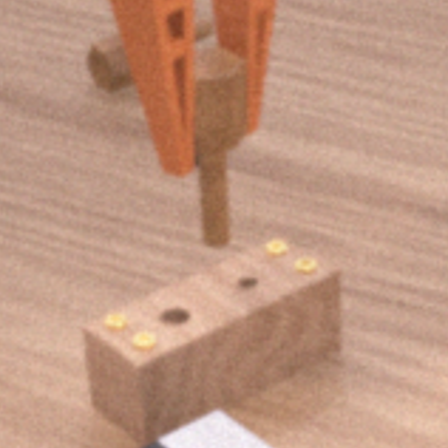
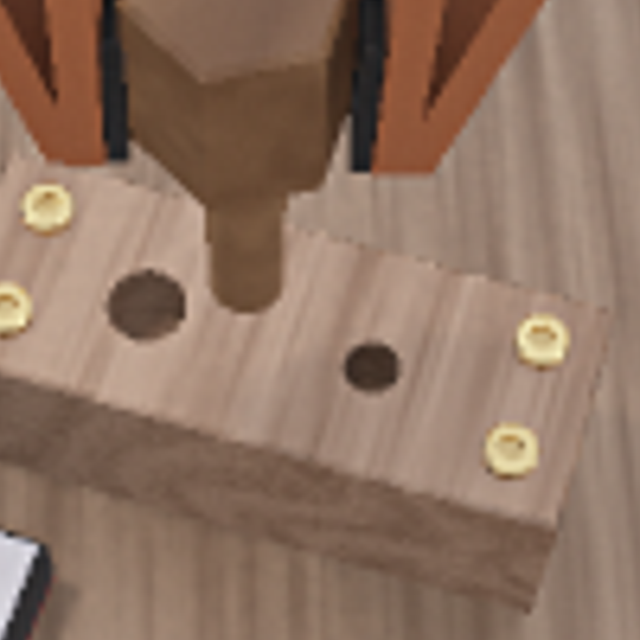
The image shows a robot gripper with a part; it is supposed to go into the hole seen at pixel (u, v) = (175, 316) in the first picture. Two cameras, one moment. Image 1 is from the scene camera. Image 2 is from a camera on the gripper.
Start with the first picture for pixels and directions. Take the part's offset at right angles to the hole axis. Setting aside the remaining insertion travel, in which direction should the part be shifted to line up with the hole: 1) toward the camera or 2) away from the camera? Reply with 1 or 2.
1
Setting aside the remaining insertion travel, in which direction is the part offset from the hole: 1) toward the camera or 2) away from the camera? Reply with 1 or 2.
2
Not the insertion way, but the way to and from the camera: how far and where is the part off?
3.3 mm too far from the camera
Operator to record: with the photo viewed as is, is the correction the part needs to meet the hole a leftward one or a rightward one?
Leftward
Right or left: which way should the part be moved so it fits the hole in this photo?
left
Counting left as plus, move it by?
9.9 mm
